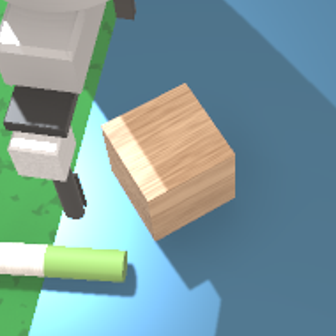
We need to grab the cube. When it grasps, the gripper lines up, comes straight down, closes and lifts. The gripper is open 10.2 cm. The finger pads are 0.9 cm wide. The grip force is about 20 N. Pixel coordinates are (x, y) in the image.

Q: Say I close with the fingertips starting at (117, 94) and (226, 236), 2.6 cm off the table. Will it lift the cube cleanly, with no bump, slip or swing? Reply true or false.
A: true
